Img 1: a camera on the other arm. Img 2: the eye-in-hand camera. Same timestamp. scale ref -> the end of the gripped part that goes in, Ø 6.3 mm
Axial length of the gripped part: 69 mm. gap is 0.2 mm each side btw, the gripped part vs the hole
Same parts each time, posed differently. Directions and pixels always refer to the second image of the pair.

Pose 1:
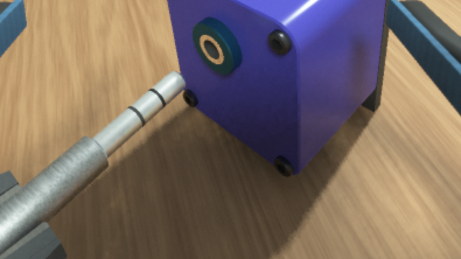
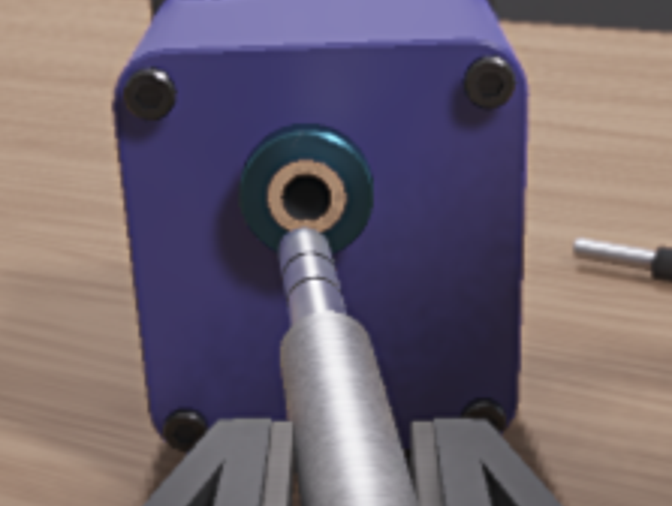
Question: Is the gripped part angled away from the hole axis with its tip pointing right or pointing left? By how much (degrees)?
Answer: Left, 6 deg

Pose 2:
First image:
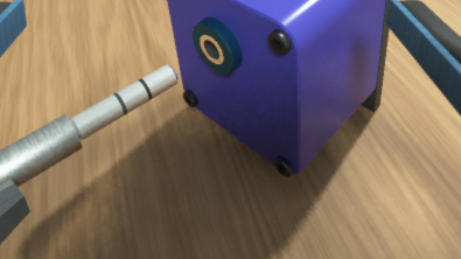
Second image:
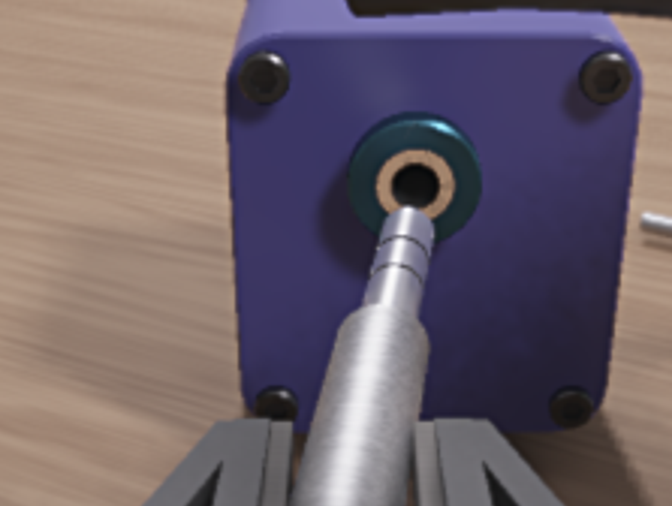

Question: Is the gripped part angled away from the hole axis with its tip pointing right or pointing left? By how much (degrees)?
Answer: Right, 7 deg

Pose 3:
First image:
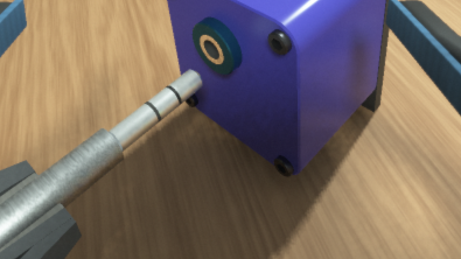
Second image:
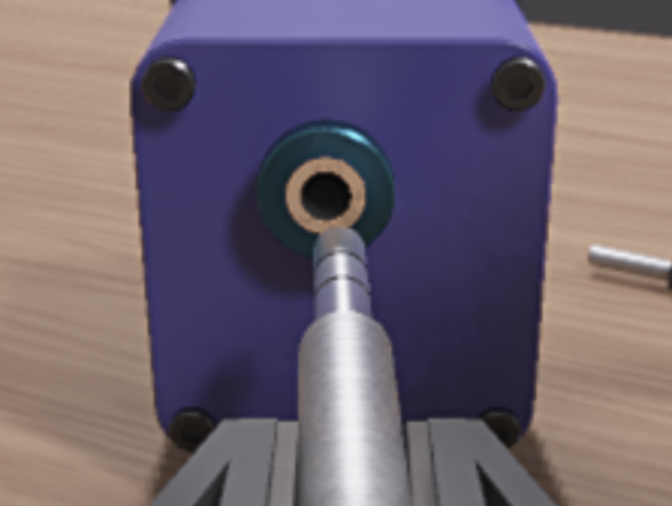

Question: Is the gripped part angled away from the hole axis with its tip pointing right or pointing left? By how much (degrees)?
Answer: Left, 2 deg

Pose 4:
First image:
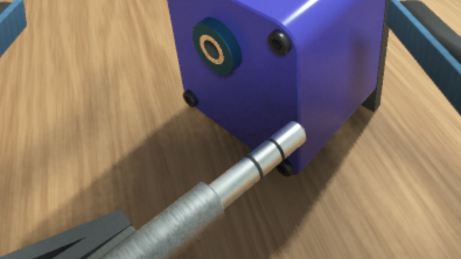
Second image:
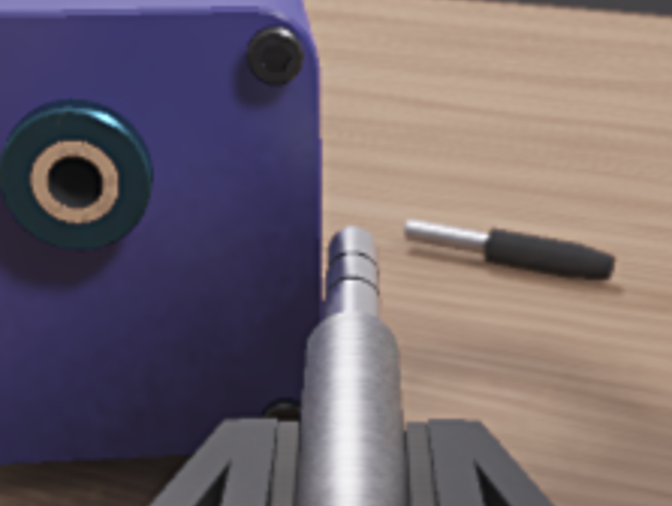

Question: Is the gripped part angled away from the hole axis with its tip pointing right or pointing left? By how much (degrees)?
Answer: Right, 6 deg

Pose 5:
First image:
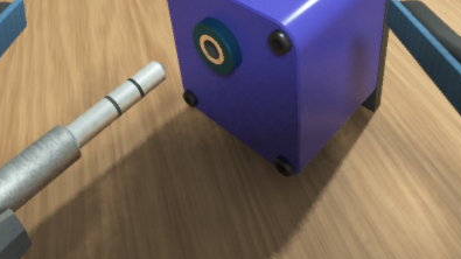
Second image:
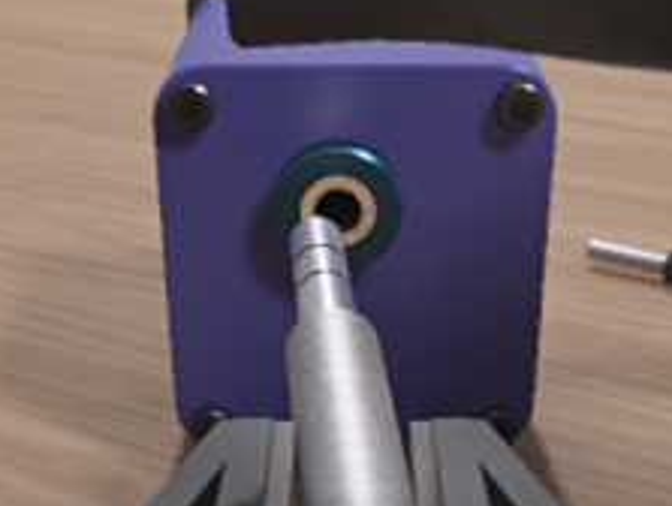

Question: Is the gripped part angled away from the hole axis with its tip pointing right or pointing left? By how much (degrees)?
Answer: Left, 5 deg
